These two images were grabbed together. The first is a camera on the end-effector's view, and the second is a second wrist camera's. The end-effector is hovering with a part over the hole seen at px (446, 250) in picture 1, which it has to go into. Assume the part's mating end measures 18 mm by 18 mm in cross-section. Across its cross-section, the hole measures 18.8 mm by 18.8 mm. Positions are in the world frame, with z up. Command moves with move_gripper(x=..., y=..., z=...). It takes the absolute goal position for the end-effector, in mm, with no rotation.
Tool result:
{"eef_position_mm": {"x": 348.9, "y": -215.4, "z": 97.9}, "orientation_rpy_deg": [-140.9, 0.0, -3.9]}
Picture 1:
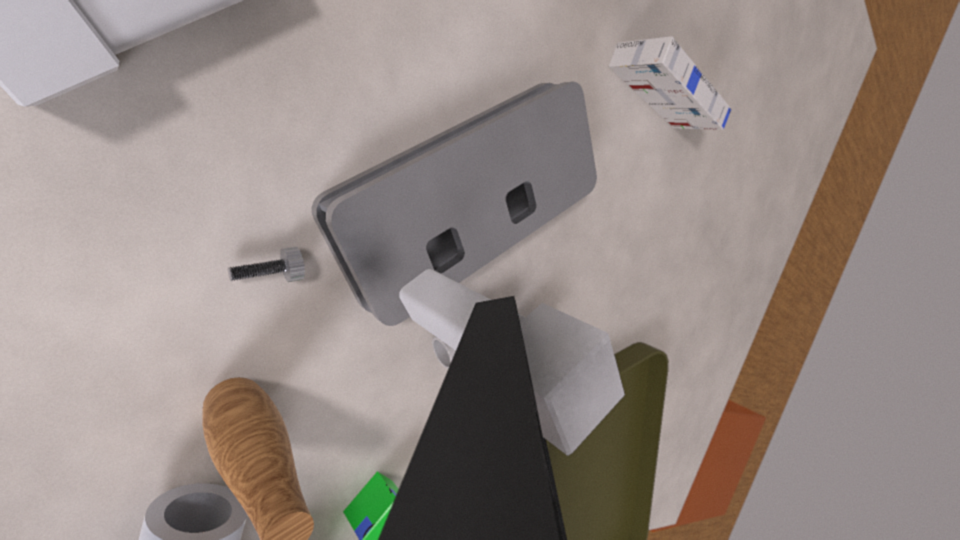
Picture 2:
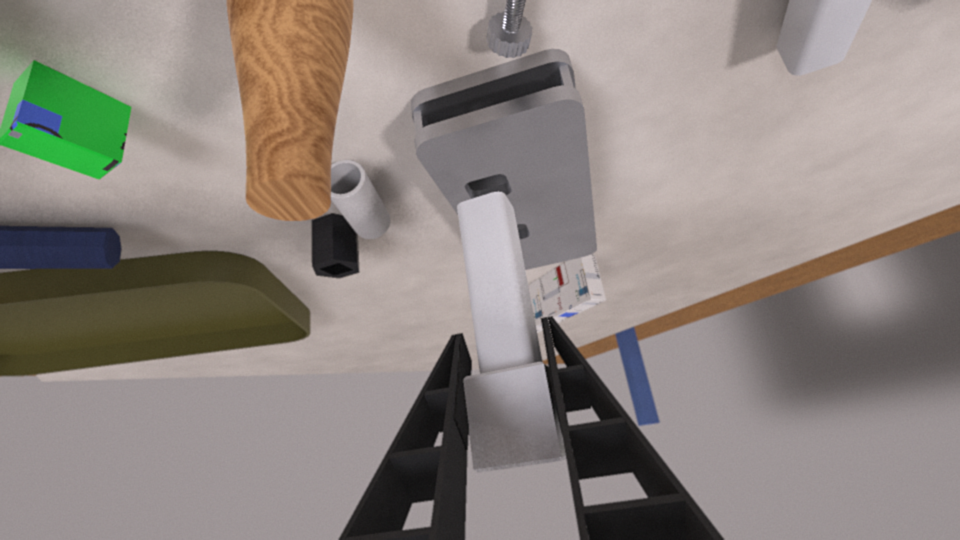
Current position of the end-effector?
{"x": 348.9, "y": -215.4, "z": 97.9}
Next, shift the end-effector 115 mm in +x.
move_gripper(x=463.9, y=-215.4, z=97.9)
